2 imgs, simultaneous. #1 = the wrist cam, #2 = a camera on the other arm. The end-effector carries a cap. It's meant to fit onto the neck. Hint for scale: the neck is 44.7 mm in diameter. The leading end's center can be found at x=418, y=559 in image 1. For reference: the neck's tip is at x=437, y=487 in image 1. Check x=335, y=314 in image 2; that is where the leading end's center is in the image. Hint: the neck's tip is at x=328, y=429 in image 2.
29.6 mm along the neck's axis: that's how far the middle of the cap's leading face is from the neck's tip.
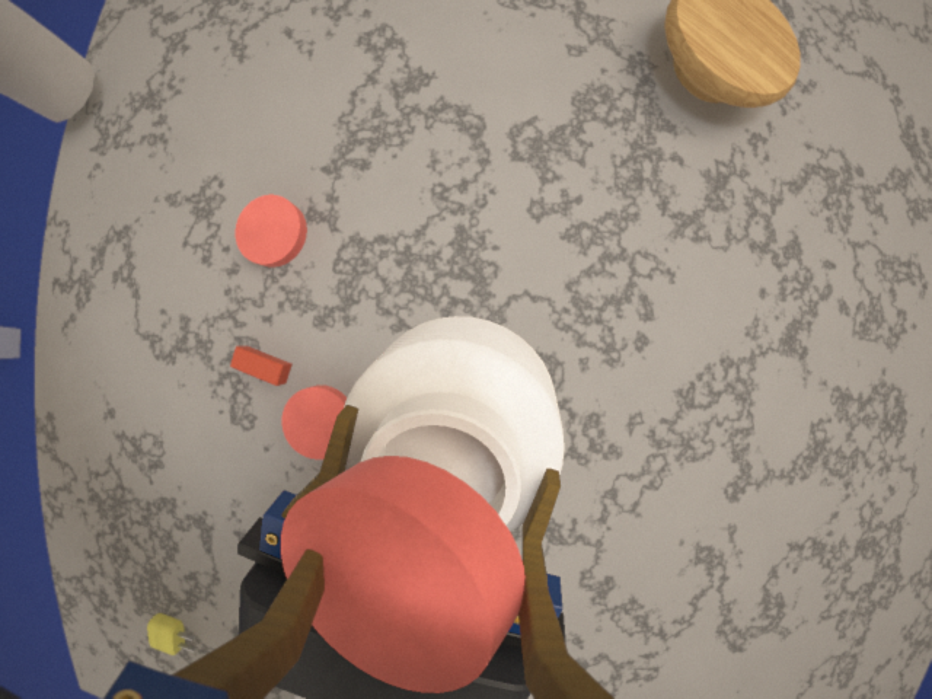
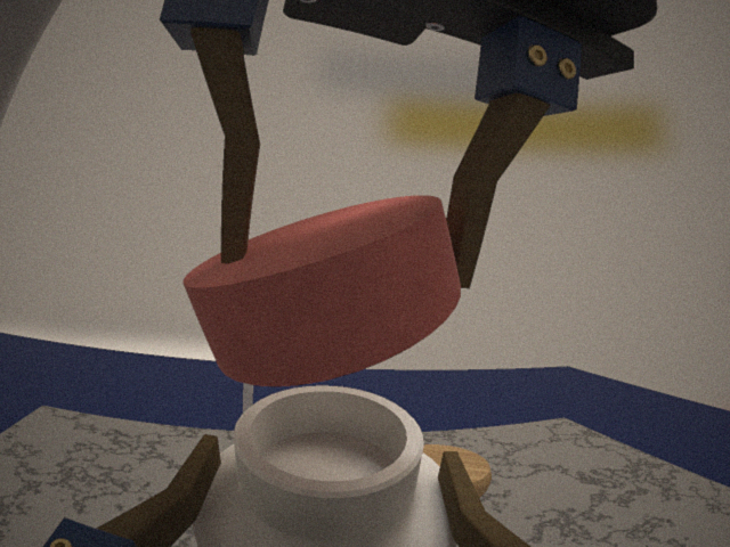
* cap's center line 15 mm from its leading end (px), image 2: x=312, y=244
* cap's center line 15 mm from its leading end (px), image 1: x=381, y=595
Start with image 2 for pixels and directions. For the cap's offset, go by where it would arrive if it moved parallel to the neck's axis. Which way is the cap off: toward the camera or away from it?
Toward the camera, 2.3 mm.
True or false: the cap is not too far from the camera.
True
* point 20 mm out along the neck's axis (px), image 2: x=332, y=353
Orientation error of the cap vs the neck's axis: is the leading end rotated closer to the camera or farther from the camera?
farther
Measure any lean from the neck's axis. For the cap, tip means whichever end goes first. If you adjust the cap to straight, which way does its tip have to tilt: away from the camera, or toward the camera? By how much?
Toward the camera, 3 degrees
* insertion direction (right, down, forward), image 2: [-0.07, 0.97, 0.22]
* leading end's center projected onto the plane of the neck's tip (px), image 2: x=330, y=435
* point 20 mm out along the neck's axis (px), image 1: x=425, y=527
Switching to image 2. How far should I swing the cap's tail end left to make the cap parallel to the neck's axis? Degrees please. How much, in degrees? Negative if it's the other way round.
-20
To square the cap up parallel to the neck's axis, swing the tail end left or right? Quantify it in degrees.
right, 20°
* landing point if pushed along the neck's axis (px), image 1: x=437, y=494
